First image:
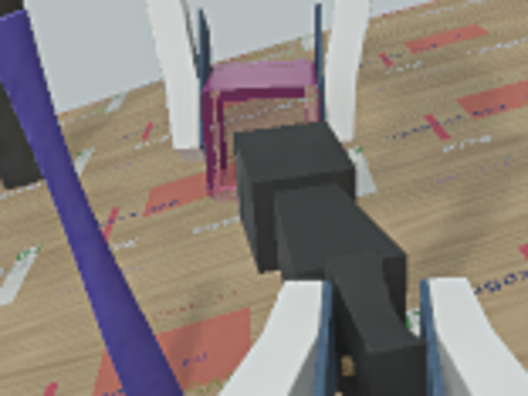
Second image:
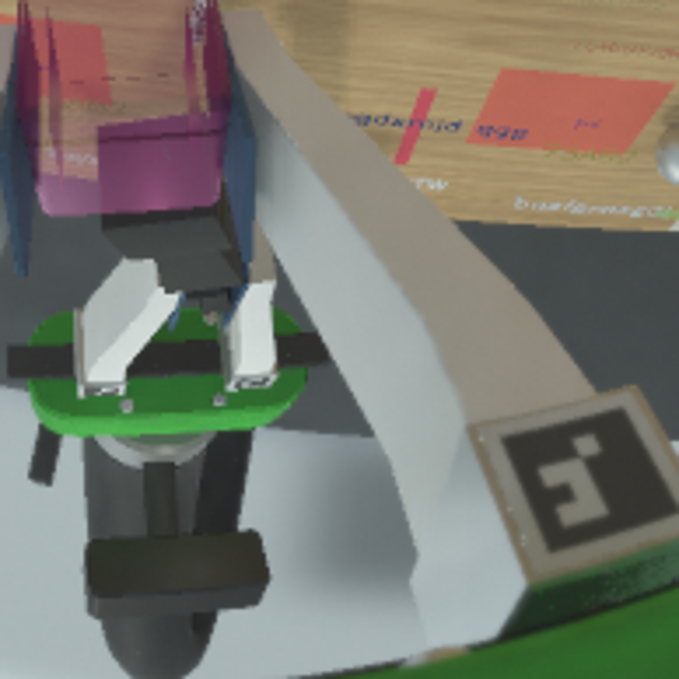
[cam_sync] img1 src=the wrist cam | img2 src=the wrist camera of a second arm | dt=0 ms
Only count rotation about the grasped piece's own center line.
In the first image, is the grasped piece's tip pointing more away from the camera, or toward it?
away
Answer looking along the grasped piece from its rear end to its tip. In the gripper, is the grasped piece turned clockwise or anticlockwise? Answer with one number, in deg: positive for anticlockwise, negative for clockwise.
-1
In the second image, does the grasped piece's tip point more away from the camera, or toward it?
toward
